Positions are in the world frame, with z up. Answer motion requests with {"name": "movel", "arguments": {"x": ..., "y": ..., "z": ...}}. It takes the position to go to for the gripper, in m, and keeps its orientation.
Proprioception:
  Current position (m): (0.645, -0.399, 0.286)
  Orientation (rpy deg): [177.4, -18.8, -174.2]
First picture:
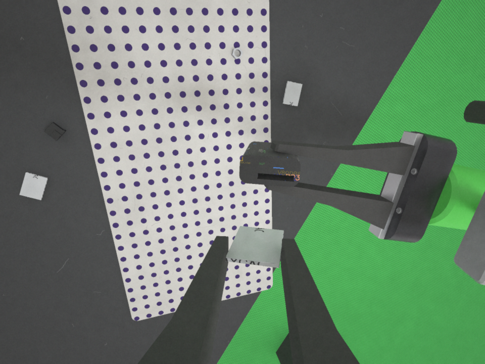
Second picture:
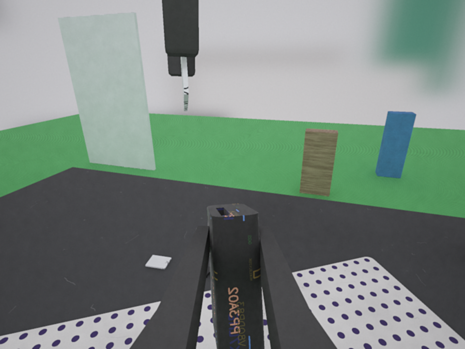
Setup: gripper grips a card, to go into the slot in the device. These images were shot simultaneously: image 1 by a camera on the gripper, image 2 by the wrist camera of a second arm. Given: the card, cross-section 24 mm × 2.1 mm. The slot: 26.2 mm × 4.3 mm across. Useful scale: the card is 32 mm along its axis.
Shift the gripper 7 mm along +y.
{"name": "movel", "arguments": {"x": 0.645, "y": -0.392, "z": 0.286}}
